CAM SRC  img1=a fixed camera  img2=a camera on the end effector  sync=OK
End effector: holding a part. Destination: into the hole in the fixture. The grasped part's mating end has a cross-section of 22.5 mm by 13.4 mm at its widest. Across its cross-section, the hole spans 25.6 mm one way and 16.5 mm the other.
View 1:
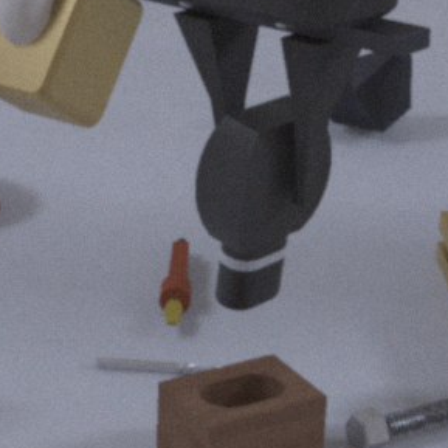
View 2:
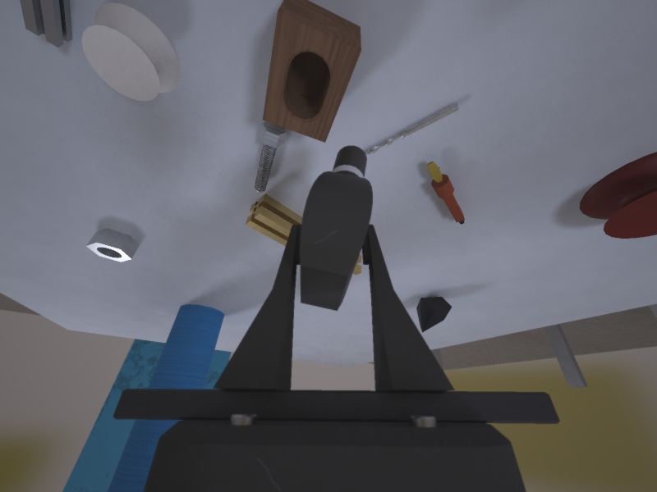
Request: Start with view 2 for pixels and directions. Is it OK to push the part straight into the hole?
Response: Not yet. Tilt the part's back end 7.9 degrees to the right, pivoting on its tip. Turn it 15.0 degrees clockwise, as seen from its back end. Move the part 22.1 mm to the left and 23.0 mm nearer to the camera. Then guide it straight in.
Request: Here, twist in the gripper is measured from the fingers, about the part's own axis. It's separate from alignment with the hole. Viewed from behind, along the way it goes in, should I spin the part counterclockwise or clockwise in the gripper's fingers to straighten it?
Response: counterclockwise
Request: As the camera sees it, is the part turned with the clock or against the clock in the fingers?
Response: with
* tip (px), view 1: (247, 294)
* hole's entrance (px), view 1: (243, 388)
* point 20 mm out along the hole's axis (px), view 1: (246, 327)
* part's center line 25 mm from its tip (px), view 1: (257, 224)
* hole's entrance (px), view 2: (305, 90)
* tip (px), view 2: (350, 167)
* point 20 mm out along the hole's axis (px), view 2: (299, 116)
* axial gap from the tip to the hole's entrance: 15.1 mm
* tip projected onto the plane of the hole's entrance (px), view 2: (350, 146)
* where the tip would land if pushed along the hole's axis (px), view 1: (244, 338)
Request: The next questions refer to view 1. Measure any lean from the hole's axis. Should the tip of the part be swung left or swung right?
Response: It should be swung right.
